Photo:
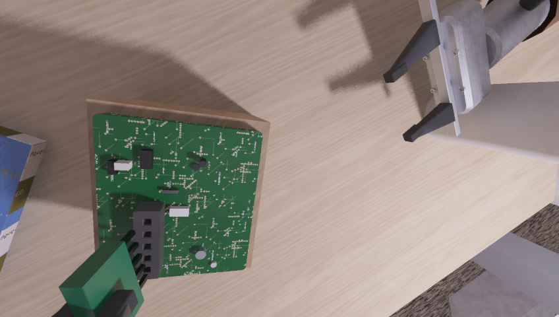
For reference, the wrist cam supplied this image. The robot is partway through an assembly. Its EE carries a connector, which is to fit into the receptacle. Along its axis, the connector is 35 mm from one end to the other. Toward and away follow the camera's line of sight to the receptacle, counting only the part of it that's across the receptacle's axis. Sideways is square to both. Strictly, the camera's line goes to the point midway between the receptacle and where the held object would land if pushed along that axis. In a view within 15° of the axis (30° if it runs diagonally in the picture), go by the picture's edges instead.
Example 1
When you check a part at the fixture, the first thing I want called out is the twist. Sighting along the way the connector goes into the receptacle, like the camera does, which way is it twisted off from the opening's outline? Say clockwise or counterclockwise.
counterclockwise

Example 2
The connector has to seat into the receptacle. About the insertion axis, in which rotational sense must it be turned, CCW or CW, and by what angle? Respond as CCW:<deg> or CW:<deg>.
CW:9

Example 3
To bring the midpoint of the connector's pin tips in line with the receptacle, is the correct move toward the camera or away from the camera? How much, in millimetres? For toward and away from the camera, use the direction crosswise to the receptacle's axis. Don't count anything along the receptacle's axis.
Toward, 1.7 mm

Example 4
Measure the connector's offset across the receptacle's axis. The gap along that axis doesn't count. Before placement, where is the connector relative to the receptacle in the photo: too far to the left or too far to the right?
It's too far to the left.

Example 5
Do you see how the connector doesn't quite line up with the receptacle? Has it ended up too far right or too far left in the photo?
It's ended up too far left.

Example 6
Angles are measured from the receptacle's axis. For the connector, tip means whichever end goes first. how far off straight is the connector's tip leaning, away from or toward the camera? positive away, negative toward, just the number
-13°

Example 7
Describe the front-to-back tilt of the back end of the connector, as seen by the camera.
Leaning away from the camera

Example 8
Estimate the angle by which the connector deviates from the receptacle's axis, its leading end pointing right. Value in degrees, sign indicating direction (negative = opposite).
11

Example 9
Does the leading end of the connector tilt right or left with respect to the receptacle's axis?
Right
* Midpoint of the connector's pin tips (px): x=140, y=254
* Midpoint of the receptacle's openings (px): x=146, y=246
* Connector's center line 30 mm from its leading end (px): x=97, y=310
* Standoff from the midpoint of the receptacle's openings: 5.2 mm
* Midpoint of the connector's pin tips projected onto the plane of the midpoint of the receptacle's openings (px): x=142, y=248
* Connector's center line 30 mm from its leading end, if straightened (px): x=117, y=302
